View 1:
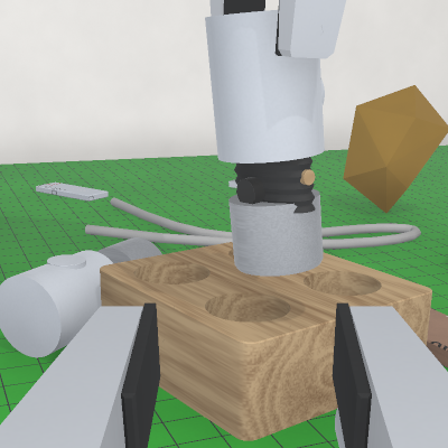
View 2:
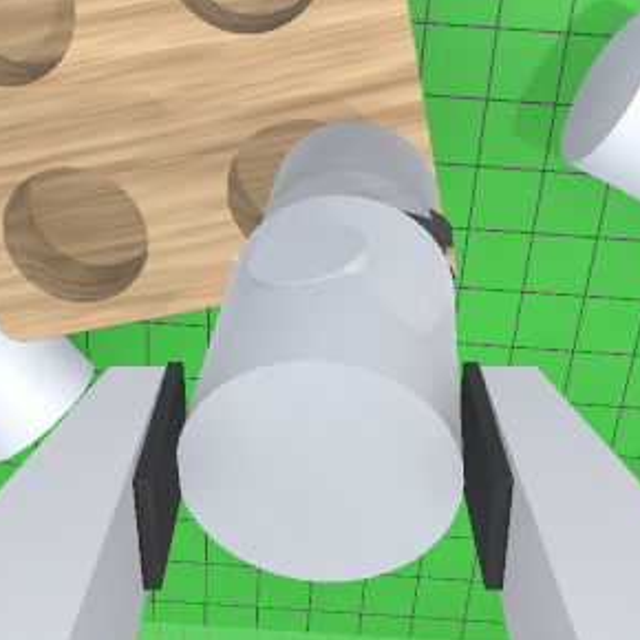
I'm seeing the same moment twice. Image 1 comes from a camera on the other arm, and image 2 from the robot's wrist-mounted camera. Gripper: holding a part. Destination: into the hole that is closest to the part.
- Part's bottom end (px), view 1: [278, 263]
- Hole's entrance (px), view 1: [247, 306]
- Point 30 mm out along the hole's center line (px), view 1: [249, 221]
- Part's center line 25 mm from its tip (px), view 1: [273, 187]
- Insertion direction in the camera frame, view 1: [-0.02, 0.94, 0.34]
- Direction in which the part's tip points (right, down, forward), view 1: [0.08, 0.94, 0.33]
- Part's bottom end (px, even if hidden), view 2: [355, 196]
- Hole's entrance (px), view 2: [301, 192]
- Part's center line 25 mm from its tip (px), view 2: [346, 263]
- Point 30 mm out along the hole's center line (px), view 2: [294, 252]
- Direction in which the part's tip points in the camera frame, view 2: [0.08, -0.56, 0.83]
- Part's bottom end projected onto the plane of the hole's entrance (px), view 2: [354, 165]
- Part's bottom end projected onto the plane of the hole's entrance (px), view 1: [276, 314]

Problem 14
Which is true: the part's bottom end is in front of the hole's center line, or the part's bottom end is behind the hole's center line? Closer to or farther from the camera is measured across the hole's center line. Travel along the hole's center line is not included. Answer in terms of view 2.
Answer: In front

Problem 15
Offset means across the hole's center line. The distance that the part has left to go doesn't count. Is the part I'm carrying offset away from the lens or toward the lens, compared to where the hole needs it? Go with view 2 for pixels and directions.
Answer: It's offset toward the lens.

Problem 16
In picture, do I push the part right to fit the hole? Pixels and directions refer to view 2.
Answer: No

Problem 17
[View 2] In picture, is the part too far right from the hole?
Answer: Yes

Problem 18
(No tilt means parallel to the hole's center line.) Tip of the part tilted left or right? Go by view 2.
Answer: Right

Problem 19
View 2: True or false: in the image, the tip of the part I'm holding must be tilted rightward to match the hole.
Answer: False

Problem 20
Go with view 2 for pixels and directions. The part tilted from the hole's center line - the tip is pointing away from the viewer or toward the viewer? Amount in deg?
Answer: Toward, 5°

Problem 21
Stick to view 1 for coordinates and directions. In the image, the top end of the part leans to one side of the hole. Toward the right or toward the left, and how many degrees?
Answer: Toward the left, 6°

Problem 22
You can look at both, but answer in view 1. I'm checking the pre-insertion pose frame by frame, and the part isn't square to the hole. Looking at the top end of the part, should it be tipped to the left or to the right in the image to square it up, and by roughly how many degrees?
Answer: To the right, about 6°

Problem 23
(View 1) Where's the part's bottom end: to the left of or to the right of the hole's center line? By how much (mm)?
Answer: Right, 10.0 mm
